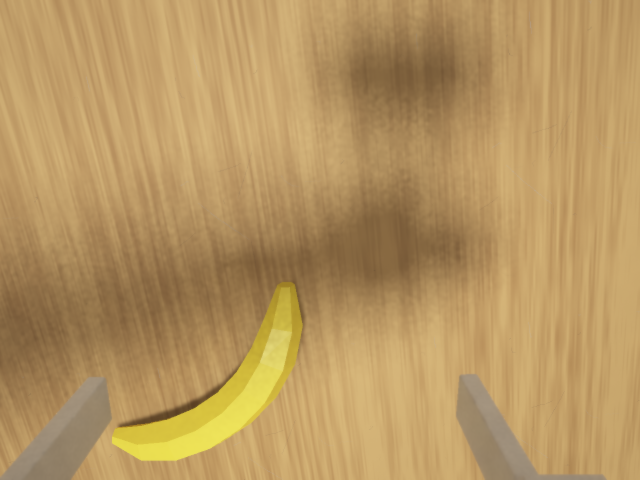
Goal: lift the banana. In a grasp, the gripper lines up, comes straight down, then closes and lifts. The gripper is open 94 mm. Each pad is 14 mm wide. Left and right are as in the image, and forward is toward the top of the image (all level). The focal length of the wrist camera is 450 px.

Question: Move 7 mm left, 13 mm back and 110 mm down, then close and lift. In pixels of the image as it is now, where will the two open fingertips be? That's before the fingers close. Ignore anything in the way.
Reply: (195, 291) and (377, 289)

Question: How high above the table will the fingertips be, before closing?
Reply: 9 mm

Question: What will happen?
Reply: It slips out of the fingers as they lift.

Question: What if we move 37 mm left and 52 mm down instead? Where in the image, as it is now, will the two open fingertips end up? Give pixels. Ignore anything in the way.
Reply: (74, 315) and (319, 313)

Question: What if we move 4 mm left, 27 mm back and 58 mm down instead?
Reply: (170, 370) and (398, 368)

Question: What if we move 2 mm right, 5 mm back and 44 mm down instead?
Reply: (170, 335) and (424, 334)

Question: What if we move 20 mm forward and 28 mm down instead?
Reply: (141, 288) and (435, 286)

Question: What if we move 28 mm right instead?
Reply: (215, 395) and (560, 393)
